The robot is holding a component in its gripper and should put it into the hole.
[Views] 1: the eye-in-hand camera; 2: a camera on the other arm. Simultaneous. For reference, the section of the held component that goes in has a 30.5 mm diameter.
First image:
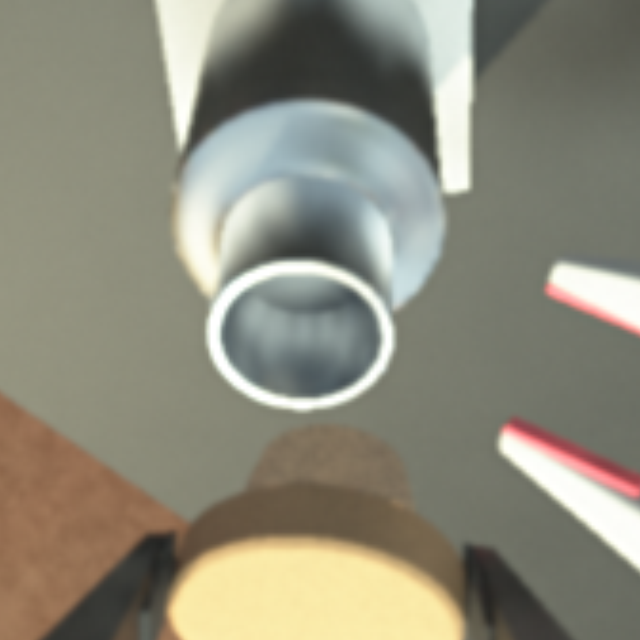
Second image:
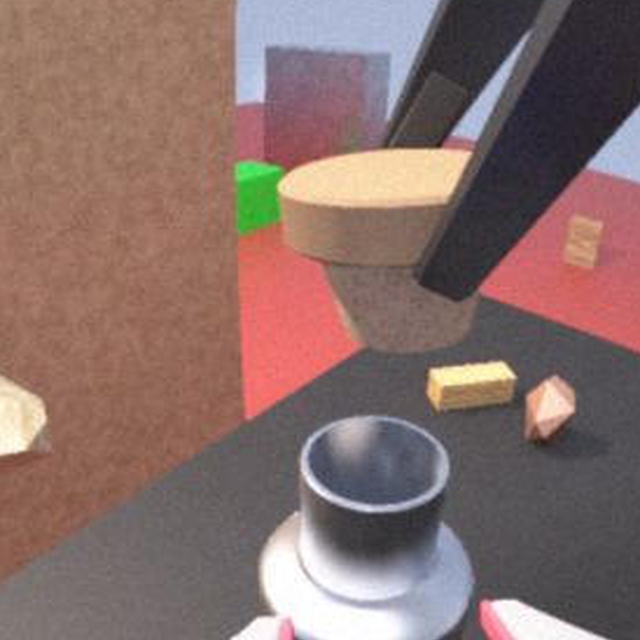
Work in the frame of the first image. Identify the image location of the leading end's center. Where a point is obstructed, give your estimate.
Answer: (332, 472)
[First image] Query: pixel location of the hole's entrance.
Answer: (300, 339)
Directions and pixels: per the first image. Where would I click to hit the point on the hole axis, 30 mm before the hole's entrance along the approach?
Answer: (293, 449)
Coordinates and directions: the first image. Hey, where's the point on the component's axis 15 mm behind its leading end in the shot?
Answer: (323, 548)
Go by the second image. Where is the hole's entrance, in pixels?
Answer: (375, 458)
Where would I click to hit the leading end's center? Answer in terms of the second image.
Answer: (408, 324)
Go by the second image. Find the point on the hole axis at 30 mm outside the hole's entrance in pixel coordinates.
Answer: (384, 343)
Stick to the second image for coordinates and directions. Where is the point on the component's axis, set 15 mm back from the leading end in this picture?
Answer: (404, 249)
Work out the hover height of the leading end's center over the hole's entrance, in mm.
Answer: 38.0
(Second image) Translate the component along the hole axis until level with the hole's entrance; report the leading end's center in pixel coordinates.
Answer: (393, 477)
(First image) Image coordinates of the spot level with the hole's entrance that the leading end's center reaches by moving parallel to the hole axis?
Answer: (336, 328)
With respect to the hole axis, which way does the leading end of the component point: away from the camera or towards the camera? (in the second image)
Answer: Towards
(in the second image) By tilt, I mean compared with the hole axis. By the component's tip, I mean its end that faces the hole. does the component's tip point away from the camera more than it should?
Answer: no
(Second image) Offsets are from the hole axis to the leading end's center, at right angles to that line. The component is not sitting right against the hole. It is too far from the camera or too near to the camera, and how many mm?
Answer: Too near to the camera, by 5.8 mm.
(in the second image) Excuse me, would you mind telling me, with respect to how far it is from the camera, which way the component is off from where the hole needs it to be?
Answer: Too near the camera
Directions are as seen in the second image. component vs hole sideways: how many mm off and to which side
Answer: 4.3 mm, right
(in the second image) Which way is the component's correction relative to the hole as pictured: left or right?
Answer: Left
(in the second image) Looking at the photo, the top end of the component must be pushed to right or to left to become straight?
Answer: right
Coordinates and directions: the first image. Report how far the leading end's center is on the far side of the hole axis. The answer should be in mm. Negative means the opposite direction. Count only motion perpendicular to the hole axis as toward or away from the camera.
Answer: -2.9
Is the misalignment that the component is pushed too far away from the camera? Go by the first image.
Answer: No
